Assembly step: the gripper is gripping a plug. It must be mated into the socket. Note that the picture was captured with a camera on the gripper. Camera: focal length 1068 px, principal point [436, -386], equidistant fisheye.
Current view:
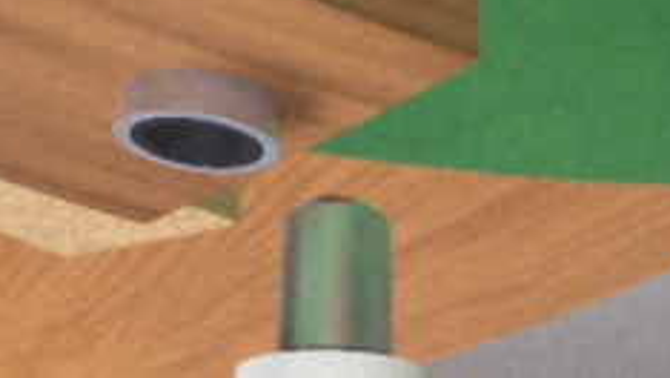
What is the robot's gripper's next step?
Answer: Tilt the plug's back end 6 degrees away from the camera, pivoting on its tip. Shift the plug 11.9 mm left and 7.4 mm away from the camera. Then slide it straight in.
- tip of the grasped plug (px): [336, 210]
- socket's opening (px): [196, 143]
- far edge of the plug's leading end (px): [333, 224]
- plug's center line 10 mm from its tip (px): [334, 327]
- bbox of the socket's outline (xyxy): [144, 123, 248, 162]
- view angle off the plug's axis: 66 degrees
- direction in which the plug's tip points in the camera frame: [-0.03, -0.56, 0.83]
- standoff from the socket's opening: 7.3 mm
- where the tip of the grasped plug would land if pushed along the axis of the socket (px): [340, 127]
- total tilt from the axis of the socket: 6 degrees
